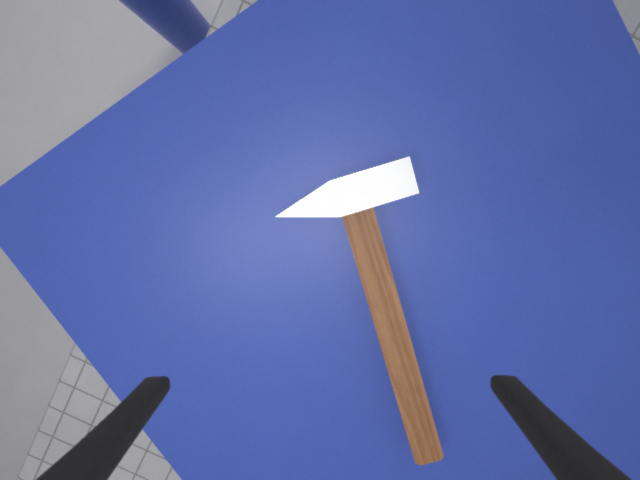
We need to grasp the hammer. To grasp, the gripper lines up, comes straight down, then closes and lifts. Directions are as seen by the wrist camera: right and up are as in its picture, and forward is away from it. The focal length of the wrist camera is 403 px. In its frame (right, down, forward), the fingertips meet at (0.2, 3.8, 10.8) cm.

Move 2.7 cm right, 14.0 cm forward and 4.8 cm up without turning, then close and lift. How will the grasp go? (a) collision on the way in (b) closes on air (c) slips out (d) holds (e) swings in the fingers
d

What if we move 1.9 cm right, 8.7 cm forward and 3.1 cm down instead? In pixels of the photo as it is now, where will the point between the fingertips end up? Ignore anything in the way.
(363, 383)

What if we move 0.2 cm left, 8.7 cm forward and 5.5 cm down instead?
(320, 432)

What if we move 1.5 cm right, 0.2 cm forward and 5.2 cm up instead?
(382, 189)

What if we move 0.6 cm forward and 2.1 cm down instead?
(328, 450)

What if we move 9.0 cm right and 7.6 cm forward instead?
(521, 324)

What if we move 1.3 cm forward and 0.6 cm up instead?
(328, 346)

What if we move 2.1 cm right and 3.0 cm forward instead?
(387, 351)

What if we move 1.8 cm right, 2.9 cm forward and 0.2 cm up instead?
(381, 347)
